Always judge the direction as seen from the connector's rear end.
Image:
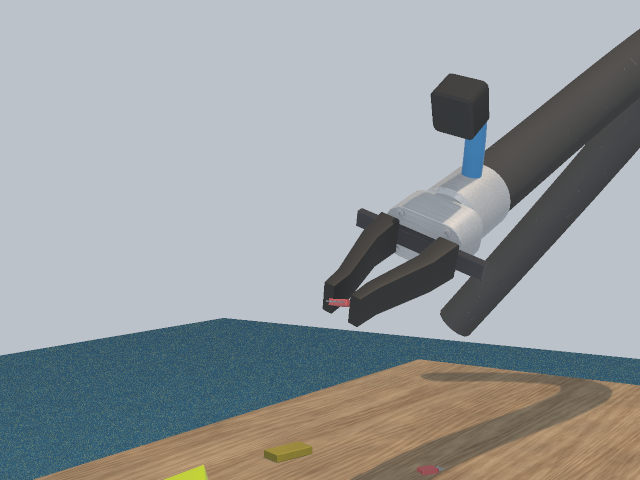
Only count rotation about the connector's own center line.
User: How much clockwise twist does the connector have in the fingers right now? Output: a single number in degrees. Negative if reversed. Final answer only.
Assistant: 22
